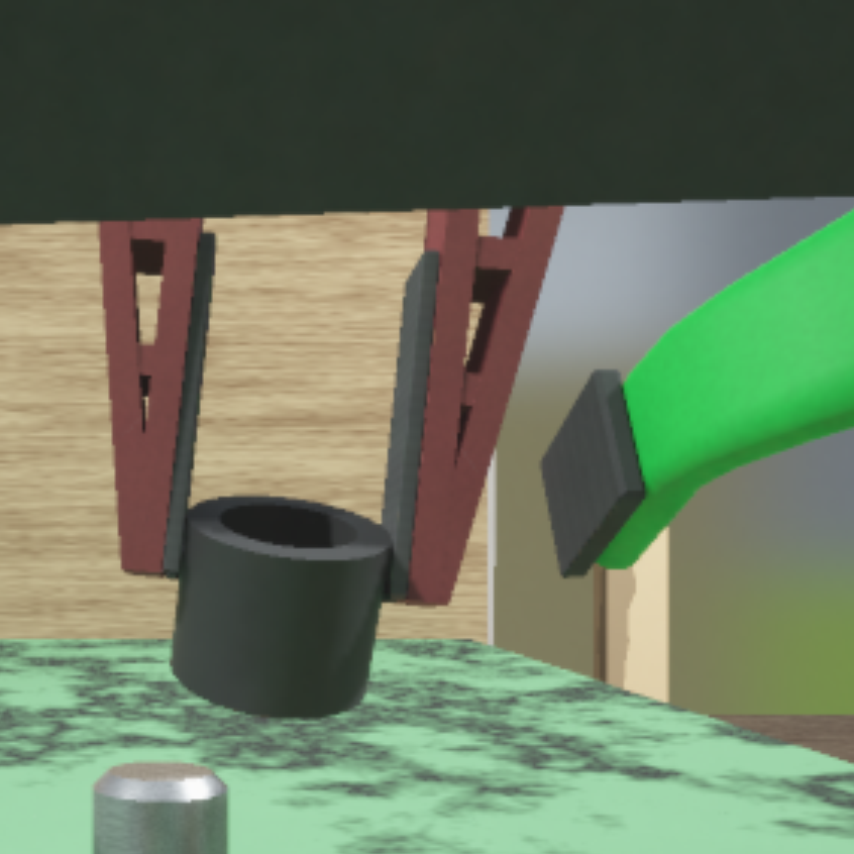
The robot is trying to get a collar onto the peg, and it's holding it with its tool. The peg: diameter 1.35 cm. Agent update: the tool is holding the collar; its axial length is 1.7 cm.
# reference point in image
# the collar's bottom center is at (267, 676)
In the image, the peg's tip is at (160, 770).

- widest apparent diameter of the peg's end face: 104 px
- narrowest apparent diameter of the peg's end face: 20 px
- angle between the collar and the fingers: 22 degrees
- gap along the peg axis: 8.2 mm
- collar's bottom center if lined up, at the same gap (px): (159, 688)
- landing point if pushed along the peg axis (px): (267, 752)
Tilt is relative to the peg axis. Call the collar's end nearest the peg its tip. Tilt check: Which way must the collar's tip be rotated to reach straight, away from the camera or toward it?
The tip must be rotated 17° toward the camera.
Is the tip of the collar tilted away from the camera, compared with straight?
Yes
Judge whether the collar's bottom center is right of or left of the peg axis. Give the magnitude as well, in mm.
11.0 mm right
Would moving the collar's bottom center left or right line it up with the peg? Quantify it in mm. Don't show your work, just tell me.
11.0 mm left
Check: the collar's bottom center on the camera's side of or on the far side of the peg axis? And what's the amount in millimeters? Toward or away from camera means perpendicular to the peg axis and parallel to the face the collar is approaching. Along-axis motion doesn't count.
10.9 mm to the far side
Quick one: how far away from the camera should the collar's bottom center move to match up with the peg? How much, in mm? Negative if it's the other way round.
-10.9
